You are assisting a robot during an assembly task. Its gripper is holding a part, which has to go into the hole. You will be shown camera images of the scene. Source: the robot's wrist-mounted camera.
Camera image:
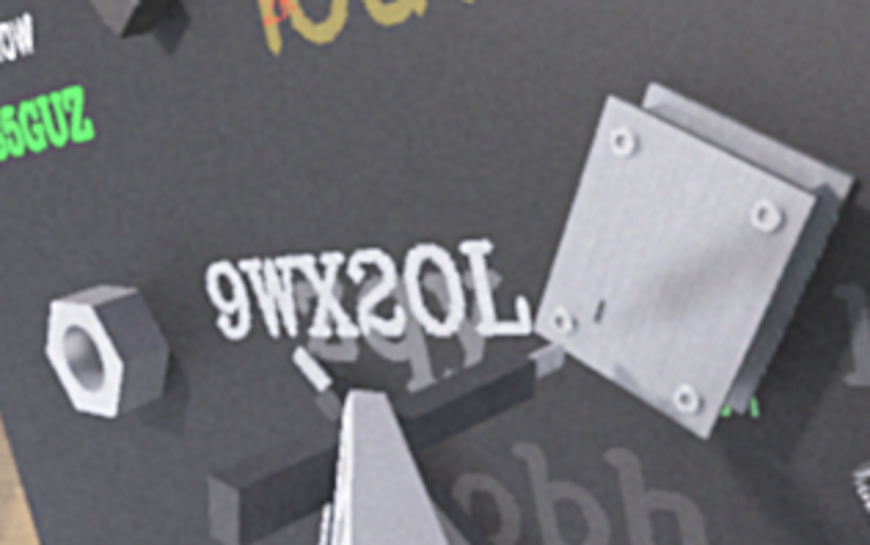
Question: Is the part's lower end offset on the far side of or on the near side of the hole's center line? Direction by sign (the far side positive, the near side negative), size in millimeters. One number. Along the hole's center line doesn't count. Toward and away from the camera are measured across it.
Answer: +4
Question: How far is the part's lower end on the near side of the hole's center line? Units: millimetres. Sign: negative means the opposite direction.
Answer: -4
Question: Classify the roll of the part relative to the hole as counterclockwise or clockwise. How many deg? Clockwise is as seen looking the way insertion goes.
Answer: Unclear from this view: somewhere between 11° clockwise and 22° counterclockwise. I'd look again from closer, or from another side.
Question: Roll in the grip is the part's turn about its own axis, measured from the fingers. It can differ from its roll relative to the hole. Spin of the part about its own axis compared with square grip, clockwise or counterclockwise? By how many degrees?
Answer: Unclear from this view: somewhere between 6° counterclockwise and 39° counterclockwise. I'd look again from closer, or from another side.
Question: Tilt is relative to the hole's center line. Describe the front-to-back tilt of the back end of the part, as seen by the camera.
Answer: Leaning toward the camera
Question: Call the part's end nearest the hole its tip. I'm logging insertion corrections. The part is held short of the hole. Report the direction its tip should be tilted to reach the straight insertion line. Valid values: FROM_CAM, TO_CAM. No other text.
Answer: TO_CAM
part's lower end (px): [561, 353]
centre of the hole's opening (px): [600, 312]
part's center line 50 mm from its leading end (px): [374, 441]
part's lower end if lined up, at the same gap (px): [570, 327]
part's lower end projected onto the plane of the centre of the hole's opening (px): [591, 337]
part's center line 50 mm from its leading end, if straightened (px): [369, 453]
